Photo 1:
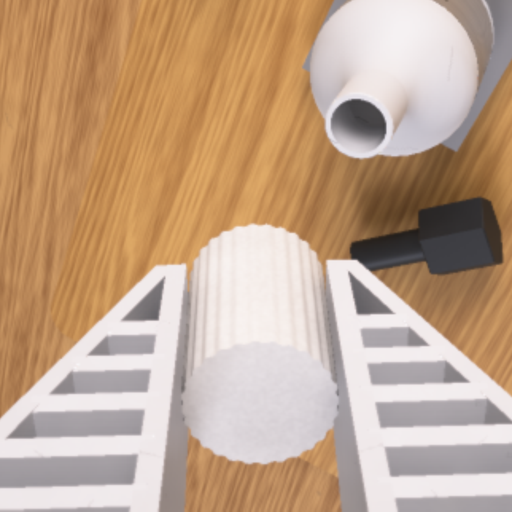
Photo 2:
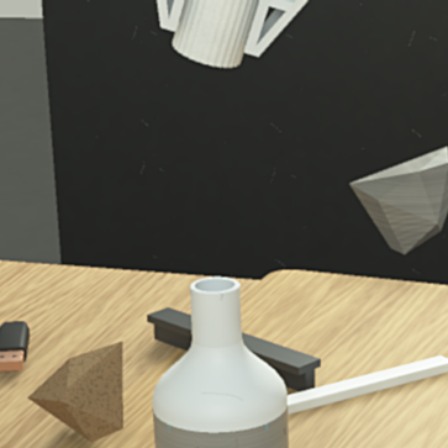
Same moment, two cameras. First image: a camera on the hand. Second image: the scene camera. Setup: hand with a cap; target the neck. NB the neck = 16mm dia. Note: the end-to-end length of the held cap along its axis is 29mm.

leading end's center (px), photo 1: (256, 281)
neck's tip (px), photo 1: (358, 126)
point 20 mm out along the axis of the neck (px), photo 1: (337, 158)
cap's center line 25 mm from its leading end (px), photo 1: (259, 385)
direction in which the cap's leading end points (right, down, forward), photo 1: [-0.02, -0.45, 0.89]
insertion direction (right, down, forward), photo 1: [0.31, -0.35, 0.88]
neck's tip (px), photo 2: (214, 285)
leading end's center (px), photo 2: (206, 52)
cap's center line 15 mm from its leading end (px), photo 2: (220, 6)
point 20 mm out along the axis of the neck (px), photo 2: (212, 225)
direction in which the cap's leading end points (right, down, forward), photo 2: [-0.26, 0.86, 0.44]
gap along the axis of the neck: 75.2 mm
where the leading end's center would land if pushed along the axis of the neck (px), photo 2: (216, 284)
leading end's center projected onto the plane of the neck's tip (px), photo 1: (360, 123)
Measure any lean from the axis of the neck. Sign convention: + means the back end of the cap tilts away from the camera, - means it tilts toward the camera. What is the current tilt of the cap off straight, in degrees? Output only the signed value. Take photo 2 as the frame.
-7
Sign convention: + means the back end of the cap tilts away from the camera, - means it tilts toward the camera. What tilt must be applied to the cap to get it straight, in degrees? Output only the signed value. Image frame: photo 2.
+7
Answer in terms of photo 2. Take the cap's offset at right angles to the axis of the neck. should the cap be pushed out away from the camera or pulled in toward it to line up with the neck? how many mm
pulled in toward the camera, 0.7 mm
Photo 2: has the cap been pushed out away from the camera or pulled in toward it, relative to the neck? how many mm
pushed out away from the camera, 0.7 mm
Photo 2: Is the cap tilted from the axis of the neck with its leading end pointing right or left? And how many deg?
left, 18 degrees
